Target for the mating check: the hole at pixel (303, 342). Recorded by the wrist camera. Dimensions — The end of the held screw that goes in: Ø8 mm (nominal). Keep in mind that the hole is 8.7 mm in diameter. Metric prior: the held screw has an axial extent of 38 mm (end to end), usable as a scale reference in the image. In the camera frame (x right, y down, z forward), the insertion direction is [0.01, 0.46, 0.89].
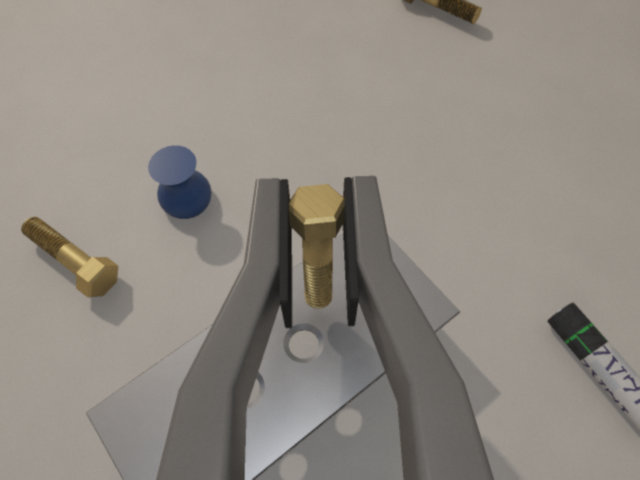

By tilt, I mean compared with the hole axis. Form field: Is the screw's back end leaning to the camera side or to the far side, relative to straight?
The back end leans 14° to the far side.
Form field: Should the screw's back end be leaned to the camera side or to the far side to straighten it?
The back end should be leaned 14° to the camera side.
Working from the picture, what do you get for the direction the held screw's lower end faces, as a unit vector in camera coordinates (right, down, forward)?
[0.01, 0.67, 0.74]
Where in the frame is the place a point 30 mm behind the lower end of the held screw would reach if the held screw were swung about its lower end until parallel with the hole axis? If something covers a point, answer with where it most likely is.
(317, 250)
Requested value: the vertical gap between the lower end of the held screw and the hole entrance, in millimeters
9 mm
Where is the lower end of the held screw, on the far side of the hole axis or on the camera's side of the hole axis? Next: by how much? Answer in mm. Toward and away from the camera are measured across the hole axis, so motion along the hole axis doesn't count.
Far side, 10 mm
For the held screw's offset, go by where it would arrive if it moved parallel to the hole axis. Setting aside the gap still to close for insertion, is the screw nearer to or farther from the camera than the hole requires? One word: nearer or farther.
farther
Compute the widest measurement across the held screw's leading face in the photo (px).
27 px
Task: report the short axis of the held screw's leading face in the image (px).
22 px
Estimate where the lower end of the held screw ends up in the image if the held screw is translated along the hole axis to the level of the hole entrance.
(318, 309)
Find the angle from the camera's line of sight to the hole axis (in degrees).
17 deg
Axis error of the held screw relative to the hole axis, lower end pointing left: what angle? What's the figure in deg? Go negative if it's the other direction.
1
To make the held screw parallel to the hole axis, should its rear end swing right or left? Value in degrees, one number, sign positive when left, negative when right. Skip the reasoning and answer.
1
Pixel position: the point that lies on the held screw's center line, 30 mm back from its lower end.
(317, 224)
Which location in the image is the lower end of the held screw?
(318, 297)
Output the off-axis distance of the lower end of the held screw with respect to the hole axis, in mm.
11 mm
